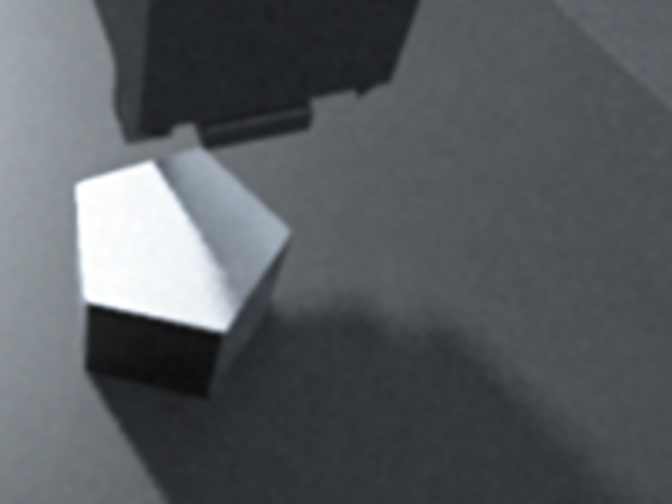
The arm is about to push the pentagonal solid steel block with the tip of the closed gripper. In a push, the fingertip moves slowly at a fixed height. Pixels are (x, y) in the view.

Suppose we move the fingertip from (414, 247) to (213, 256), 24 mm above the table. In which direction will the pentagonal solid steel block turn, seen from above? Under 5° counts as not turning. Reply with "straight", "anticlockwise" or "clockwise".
straight
